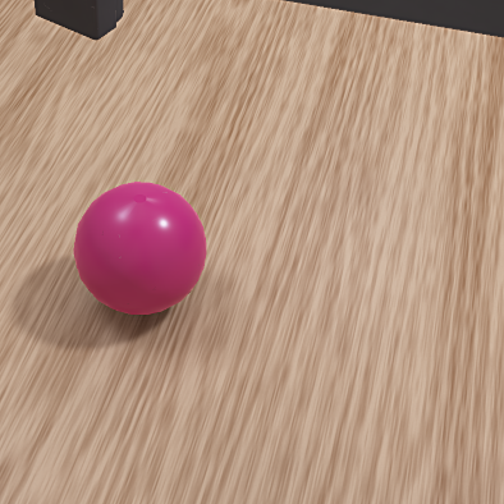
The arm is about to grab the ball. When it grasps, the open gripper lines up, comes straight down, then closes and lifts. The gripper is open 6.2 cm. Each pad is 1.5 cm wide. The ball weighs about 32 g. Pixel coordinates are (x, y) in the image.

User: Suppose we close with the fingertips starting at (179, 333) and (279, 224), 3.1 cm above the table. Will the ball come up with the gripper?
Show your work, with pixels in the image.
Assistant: Way in: clear.
Between the pads: nothing. They close 0.8 cm to the side of it.
Answer: No.
